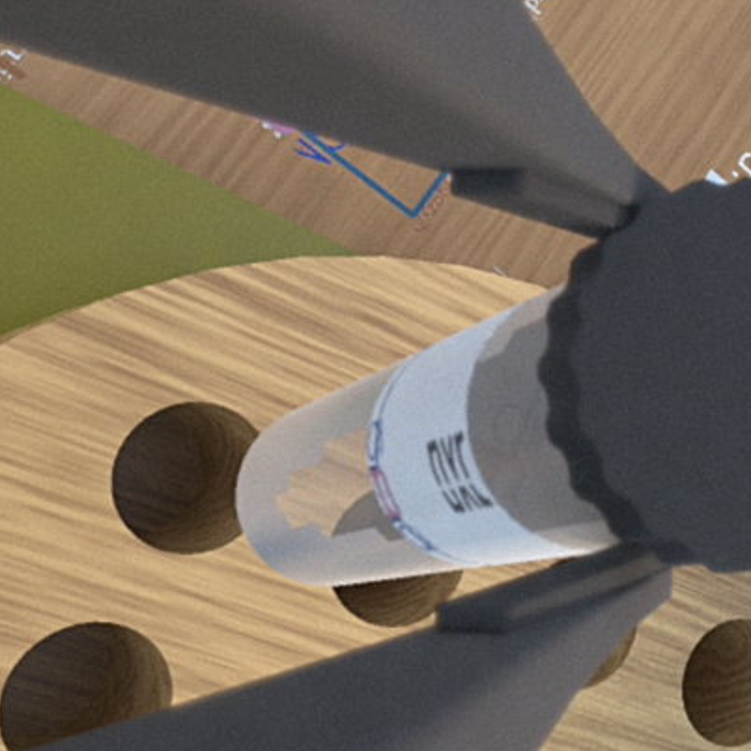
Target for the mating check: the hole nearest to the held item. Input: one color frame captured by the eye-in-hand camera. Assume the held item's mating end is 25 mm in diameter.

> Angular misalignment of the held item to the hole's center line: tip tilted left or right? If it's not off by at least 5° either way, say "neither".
neither
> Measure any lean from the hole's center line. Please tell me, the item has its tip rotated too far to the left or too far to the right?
Too far to the right.
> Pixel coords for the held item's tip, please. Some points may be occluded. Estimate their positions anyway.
[329, 493]
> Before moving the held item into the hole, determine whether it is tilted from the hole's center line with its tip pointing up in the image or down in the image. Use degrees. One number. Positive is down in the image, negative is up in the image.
6.9
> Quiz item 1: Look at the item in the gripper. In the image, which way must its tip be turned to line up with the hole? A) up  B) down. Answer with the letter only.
A
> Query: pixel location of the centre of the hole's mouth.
[193, 477]
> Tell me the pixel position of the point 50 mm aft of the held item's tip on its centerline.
[455, 456]
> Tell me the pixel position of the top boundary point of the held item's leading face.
[329, 412]
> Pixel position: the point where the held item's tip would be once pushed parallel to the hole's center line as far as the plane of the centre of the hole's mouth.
[203, 479]
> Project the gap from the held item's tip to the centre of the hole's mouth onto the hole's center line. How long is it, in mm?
Unclear from nearly end-on: roughly 48 to 79 mm. A side view would help.
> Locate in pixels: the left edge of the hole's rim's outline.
[110, 479]
